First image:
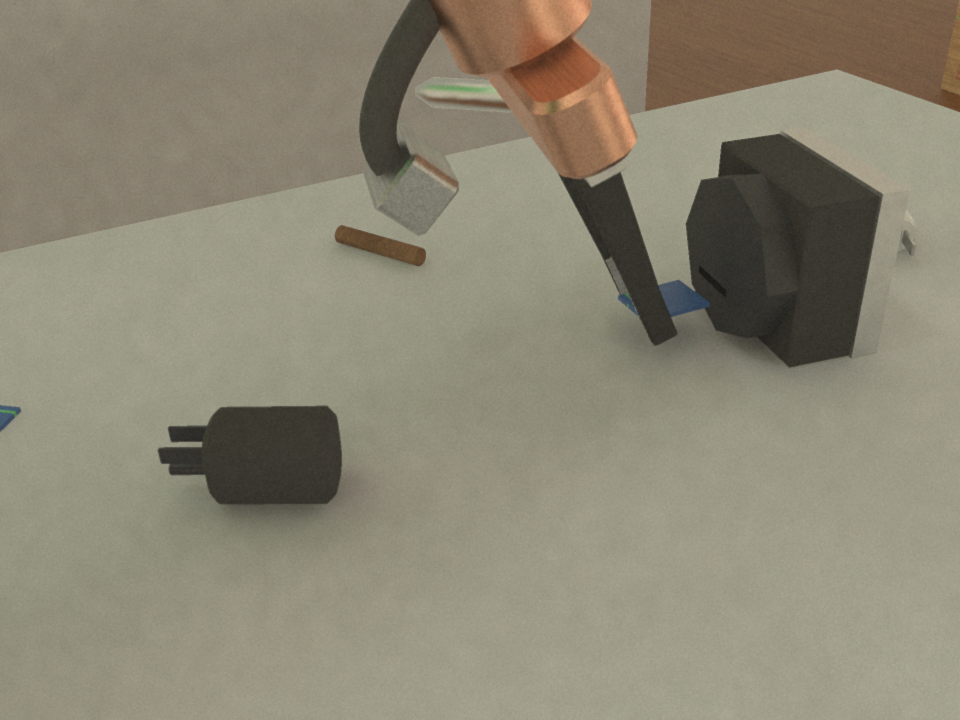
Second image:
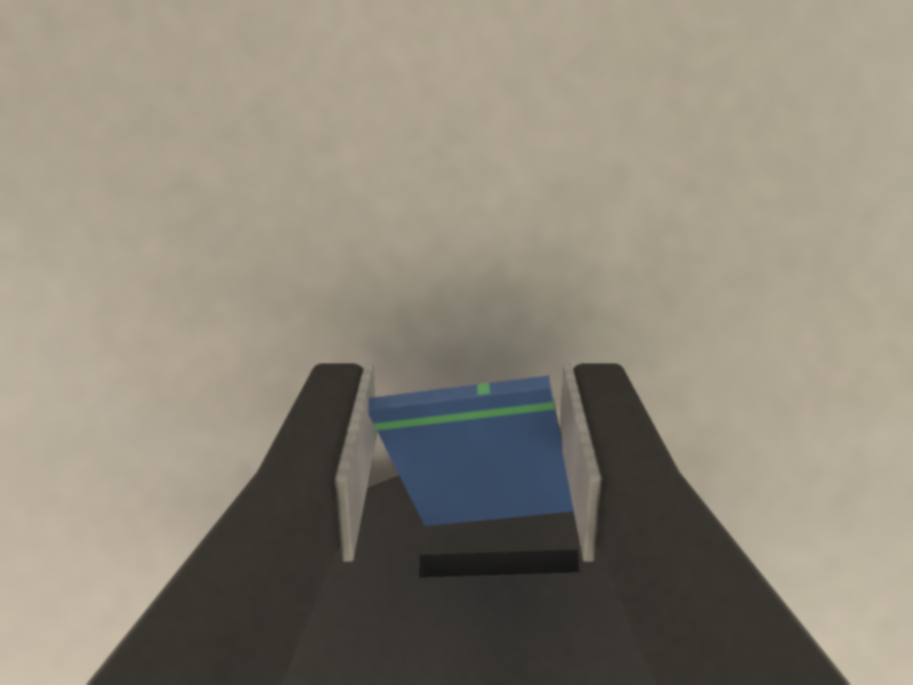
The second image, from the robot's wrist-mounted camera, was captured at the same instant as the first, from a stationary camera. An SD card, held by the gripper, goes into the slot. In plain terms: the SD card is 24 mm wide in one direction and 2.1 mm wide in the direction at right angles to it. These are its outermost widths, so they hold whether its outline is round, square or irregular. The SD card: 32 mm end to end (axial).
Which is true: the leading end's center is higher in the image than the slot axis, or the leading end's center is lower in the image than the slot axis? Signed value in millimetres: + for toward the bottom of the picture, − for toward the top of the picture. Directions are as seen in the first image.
+3.7

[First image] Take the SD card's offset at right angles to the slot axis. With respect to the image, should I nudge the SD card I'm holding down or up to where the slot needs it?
up

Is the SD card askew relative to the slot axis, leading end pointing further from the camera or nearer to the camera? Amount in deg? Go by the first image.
further, 6°

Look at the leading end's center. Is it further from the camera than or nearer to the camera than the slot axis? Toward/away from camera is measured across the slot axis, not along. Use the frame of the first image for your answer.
further

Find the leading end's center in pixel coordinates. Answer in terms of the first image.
[694, 292]

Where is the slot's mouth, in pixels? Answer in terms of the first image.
[712, 281]

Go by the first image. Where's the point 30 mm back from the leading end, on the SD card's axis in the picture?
[635, 308]

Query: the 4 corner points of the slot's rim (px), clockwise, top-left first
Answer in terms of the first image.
[699, 264], [726, 290], [725, 298], [698, 272]

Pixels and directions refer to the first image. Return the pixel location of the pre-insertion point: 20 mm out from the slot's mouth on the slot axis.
[670, 288]

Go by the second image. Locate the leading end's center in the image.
[499, 513]

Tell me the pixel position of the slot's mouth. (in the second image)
[498, 563]

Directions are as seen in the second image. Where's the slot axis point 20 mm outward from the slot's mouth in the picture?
[492, 501]

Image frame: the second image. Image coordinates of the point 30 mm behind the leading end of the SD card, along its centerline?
[459, 401]

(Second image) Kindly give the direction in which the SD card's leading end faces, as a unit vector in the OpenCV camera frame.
[0.20, 0.65, 0.74]

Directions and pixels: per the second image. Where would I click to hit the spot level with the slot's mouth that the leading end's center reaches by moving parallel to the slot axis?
[501, 536]

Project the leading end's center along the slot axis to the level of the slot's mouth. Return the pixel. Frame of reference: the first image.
[710, 289]
